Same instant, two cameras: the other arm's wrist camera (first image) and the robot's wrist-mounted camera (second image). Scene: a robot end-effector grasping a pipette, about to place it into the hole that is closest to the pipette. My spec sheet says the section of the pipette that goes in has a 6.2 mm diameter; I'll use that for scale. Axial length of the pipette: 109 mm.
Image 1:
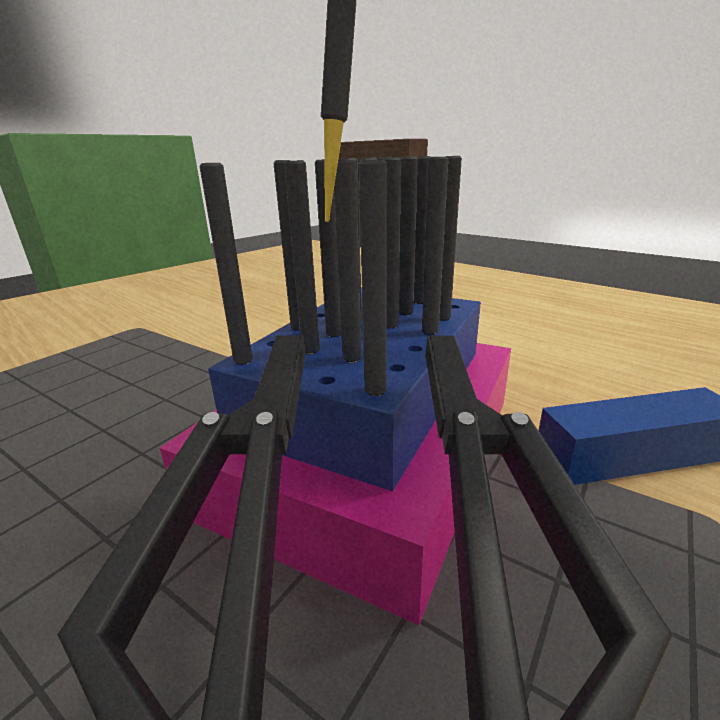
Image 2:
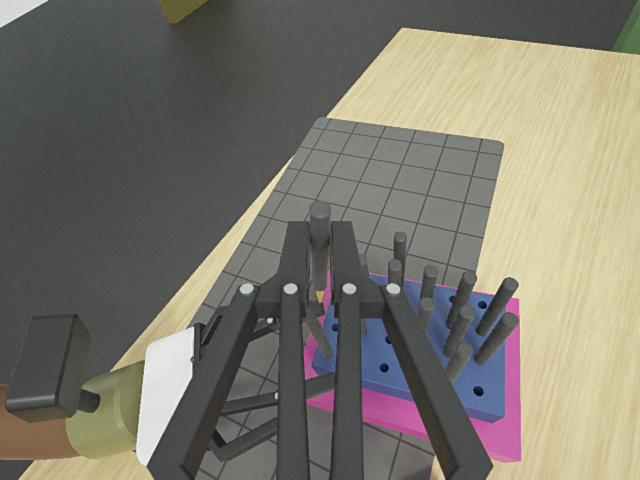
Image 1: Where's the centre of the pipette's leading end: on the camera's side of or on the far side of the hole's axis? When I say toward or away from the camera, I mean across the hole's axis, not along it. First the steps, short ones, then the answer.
Image 1: lower end at (327, 221), hole at (326, 380)
Image 2: lower end at (320, 301), hole at (335, 327)
Let g be the gap along the axis, d the offset away from image 1's camera, and s the offset to the right in image 1
s ≈ 3.7 mm
In image 1 it looks 52.2 mm out along the axis: 0.88 g + 0.47 d - 0.01 s = 52.2
In image 2 it looks -3.6 mm across the axis (right is positive): 1.0 d - 0.05 s = -3.6
Solving: g = 61.2 mm, d = -3.4 mm
Final answer: camera's side
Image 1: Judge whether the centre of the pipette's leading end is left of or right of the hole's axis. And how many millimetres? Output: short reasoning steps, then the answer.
Lower end at (327, 221), hole at (326, 380)
Gap along the axis ≈ 61.2 mm
Pushed straight in, it lands at (336, 383)
Its miss has a component of 9.4 px right
Scale that way ≈ 2.54 px/mm
Offset = 9.4 / 2.54 = 3.7 mm
Final answer: right, 3.7 mm
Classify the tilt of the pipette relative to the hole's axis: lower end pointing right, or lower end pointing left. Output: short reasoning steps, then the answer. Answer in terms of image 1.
Lower end at (327, 221)
50 mm back along its center line: (339, 44)
If it were straight, that would be at (316, 34)
The difference has a component of 23.4 px right
At about 3.49 px/mm, that's 23.4 / 3.49 = 6.7 mm
Its rear end leans asin(6.7 / 50) = 8° that way, so its lower end points left
Final answer: left
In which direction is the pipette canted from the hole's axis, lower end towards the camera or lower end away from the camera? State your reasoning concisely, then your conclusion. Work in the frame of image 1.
If it were straight, the pipette would be seen about 82° from end-on
It's seen about 90° from end-on
Its rear end leans 90 - 82 = 8° away from the camera, so its lower end points towards the camera
Final answer: towards
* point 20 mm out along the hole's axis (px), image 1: (323, 333)
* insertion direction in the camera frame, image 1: [0.02, 0.90, 0.43]
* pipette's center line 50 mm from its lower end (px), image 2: (320, 270)
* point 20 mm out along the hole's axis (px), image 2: (332, 318)
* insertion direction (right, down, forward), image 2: [0.17, 0.55, 0.82]
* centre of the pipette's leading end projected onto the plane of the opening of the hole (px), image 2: (332, 333)
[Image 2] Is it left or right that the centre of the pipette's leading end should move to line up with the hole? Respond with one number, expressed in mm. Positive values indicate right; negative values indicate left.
3.7
